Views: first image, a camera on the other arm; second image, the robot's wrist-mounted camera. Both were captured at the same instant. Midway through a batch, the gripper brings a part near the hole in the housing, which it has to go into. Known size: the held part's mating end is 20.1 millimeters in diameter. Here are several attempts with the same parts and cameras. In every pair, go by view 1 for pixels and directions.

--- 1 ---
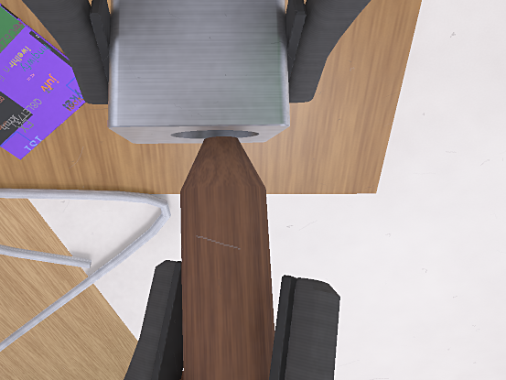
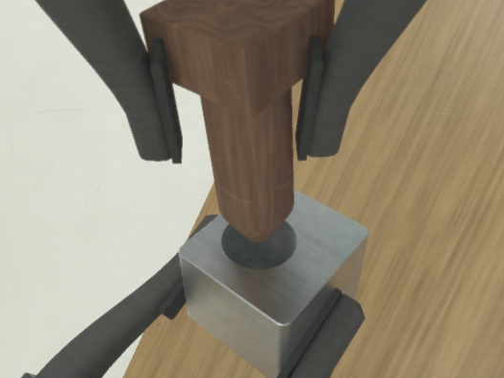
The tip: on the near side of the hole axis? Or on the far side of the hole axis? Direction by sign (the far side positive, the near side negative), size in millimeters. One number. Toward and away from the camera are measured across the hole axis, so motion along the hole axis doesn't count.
+2
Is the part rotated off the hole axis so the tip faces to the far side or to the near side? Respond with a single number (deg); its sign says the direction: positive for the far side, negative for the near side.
+5
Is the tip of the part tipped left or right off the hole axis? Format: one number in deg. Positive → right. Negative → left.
-1
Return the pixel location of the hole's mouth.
[214, 134]
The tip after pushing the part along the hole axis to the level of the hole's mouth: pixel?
[220, 135]
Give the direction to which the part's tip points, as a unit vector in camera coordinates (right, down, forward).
[-0.03, -0.97, 0.25]

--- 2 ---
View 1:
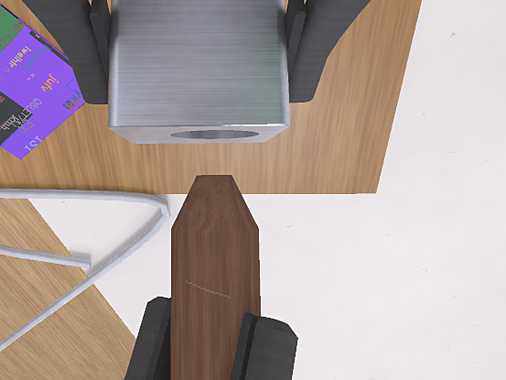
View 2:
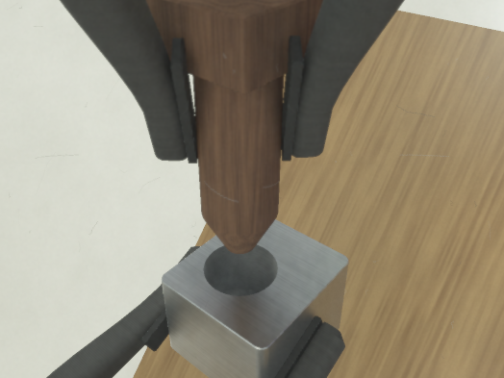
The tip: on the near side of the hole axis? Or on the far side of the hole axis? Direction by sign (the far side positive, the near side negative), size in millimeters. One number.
0
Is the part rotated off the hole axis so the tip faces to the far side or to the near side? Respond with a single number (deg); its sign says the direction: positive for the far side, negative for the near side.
-1
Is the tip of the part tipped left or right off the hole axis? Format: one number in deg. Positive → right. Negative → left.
0
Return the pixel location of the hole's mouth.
[214, 134]
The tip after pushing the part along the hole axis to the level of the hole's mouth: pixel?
[213, 134]
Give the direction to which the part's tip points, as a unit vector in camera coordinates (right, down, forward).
[-0.01, -0.99, 0.16]
